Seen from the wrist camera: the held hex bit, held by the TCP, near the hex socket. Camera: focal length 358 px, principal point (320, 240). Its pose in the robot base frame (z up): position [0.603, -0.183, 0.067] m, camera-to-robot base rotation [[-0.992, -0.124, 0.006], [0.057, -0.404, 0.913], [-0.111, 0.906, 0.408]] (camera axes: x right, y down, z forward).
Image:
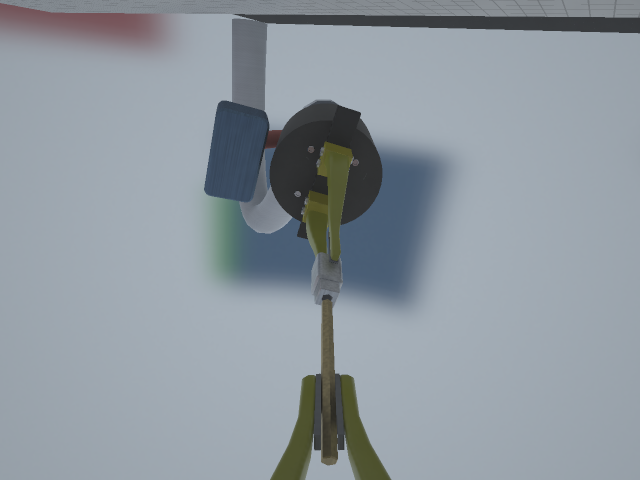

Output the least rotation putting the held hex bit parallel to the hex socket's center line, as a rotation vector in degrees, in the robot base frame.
[0, 0, 0]

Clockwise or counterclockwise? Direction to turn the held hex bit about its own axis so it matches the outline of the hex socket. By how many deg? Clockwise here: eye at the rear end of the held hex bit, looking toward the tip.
Hard to tell from this view: probably between 30.0° clockwise and 1.0° clockwise. A closer look or another angle would help.

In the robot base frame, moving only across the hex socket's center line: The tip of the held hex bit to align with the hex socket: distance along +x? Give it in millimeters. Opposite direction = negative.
-1.0

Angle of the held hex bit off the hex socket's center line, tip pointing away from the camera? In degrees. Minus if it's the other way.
+0.5

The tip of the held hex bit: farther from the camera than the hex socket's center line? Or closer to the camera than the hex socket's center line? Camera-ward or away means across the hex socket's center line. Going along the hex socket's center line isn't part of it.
Closer

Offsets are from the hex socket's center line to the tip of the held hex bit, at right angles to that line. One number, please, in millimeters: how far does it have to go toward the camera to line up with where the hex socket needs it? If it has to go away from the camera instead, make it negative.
-6.9 mm
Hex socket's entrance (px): (327, 298)
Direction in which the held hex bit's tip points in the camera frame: [0.00, -0.52, 0.86]
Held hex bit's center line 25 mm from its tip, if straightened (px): (327, 358)
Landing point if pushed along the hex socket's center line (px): (326, 285)
